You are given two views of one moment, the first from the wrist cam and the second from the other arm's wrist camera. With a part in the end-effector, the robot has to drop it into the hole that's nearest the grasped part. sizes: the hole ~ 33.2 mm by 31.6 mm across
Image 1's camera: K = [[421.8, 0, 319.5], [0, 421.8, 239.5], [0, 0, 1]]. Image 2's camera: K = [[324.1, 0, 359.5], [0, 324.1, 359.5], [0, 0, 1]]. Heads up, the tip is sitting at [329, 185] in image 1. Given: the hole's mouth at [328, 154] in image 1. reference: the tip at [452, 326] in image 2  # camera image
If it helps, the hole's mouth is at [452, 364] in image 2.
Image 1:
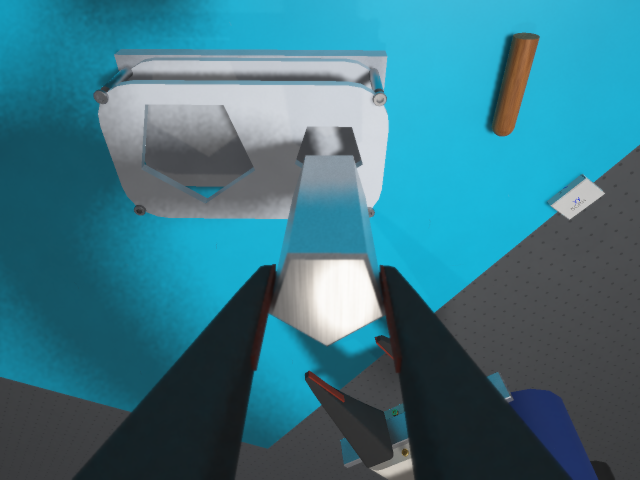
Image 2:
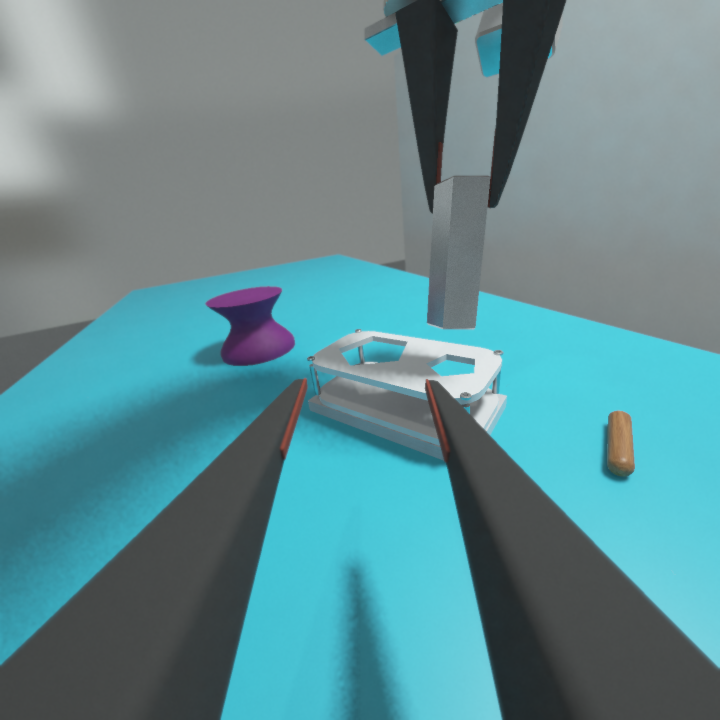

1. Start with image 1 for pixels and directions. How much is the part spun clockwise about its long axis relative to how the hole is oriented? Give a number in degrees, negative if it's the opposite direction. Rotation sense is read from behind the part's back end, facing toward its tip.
-1
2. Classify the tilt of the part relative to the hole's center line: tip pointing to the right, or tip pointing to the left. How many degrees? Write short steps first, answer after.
Tip at [329, 185]
50 mm back along its center line: [328, 240]
If it were straight, that would be at [329, 266]
The difference has a component of 1.2 px to the left
At about 3.02 px/mm, that's 1.2 / 3.02 = 0.4 mm
Its back end leans asin(0.4 / 50) = 0° that way
Answer: 0 deg
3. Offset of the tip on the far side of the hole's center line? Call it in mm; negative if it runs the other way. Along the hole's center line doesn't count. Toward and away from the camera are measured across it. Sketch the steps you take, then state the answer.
Image 1: tip at [329, 185], hole at [328, 154]
Image 2: tip at [452, 326], hole at [452, 364]
Let g be the gap along the axis, d the offset away from image 1's camera, and s the offset to the right in image 1
s ≈ 0.0 mm
In image 1 it looks 12.9 mm out along the axis: 0.48 g + 0.88 d = 12.9
In image 2 it looks 24.5 mm out along the axis: 0.89 g - 0.43 d - 0.17 s = 24.5
Solving: g = 27.4 mm, d = -0.3 mm
Answer: -0.3
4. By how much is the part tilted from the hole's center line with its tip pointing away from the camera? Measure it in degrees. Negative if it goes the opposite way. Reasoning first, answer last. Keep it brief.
If it were straight, the part would be seen about 33° from end-on
It's seen about 21° from end-on
Its back end leans 33 - 21 = 12° nearer to the camera, so its tip points further from the camera
Answer: 12
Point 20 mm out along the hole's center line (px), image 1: [329, 176]
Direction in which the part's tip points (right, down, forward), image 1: [0.03, -0.47, 0.88]
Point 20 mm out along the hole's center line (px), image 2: [452, 337]
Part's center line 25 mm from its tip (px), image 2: [456, 285]
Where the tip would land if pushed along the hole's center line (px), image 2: [452, 364]
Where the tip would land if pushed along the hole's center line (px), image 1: [328, 153]
